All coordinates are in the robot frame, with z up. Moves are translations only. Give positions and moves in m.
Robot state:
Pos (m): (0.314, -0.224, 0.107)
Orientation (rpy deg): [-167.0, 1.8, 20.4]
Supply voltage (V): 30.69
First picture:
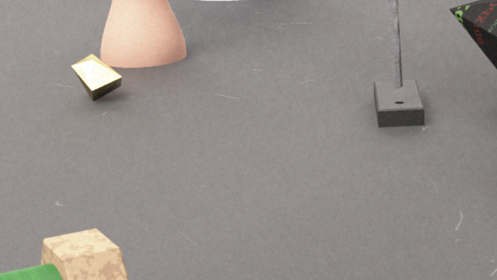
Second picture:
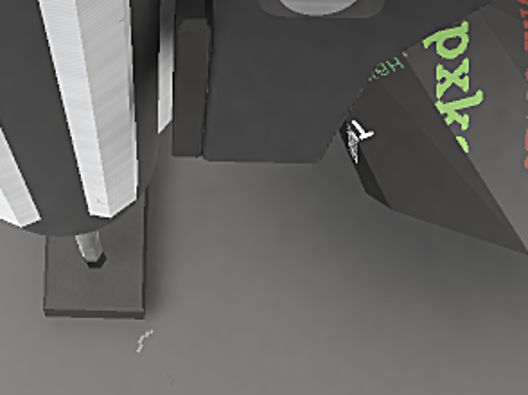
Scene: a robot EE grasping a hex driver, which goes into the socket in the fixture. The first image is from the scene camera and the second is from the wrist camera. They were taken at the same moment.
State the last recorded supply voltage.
30.69 V

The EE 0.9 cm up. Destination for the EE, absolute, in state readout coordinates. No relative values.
(0.314, -0.224, 0.116)
